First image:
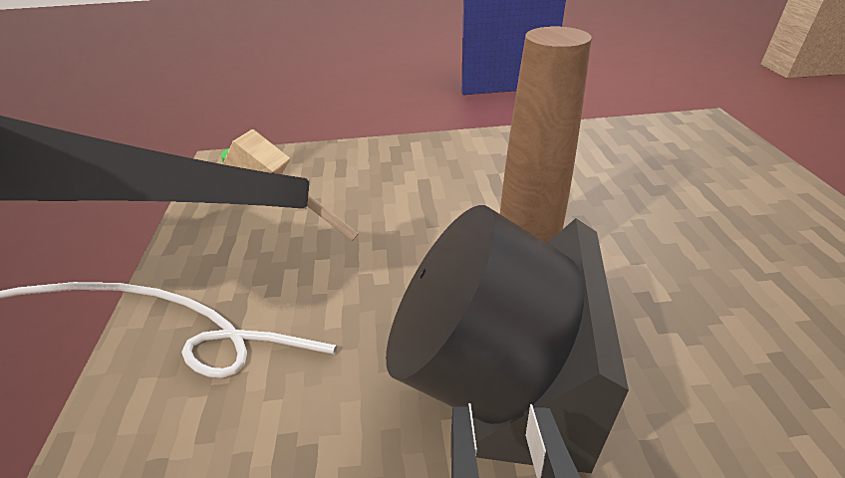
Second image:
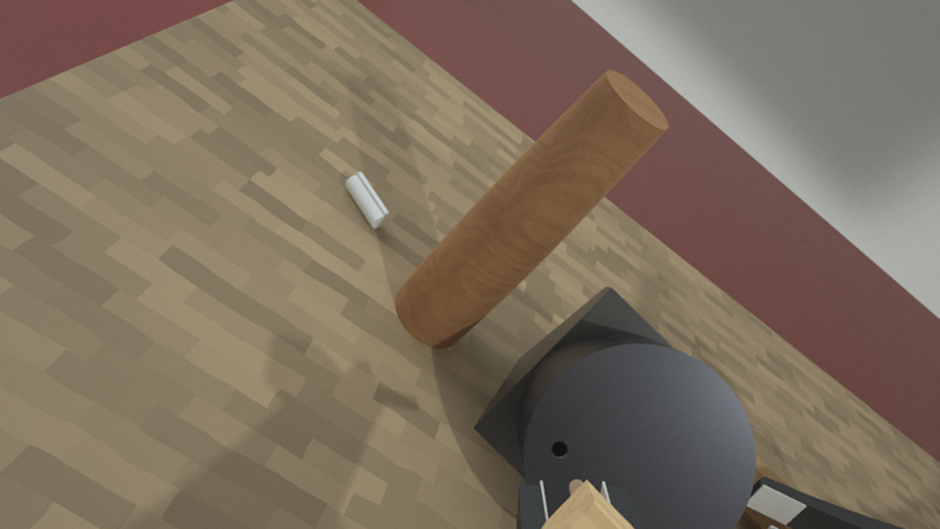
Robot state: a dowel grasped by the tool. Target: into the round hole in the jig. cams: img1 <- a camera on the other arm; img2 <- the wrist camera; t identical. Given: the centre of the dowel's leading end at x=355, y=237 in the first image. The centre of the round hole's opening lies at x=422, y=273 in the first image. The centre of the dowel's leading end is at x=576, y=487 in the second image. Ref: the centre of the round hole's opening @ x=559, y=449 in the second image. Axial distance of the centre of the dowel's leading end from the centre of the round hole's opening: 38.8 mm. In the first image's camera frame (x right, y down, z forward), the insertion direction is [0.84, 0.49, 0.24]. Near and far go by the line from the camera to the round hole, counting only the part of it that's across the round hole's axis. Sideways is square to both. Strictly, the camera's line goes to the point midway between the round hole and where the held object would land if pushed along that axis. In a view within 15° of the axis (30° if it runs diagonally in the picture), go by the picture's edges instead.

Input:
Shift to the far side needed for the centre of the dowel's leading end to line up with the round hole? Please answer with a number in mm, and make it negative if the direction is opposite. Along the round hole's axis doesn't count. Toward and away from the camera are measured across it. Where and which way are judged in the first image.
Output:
0.5
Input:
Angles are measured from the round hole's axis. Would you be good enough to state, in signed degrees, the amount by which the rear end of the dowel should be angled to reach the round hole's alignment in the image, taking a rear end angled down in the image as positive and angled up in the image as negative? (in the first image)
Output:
+9°
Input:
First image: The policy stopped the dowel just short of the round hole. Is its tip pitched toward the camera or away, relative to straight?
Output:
Its tip is pitched toward the camera.
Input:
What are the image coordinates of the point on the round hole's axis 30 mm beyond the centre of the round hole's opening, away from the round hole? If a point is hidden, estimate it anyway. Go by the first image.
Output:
x=371, y=245
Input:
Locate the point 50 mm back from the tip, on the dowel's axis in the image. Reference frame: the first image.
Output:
x=271, y=172
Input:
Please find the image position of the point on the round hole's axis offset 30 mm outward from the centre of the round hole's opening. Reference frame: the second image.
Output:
x=571, y=477
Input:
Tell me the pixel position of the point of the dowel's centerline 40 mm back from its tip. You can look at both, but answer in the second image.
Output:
x=585, y=519
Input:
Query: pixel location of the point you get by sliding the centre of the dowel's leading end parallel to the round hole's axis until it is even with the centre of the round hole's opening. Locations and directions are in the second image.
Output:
x=561, y=450
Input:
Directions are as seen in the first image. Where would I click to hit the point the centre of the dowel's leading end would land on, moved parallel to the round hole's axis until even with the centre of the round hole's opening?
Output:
x=422, y=274
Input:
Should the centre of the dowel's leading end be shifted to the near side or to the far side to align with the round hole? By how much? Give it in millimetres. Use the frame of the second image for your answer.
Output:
Near side, 0.5 mm
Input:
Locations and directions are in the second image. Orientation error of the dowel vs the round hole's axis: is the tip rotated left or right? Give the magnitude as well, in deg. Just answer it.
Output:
Right, 2 deg
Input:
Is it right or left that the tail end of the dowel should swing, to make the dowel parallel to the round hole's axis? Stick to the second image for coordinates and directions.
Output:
Right
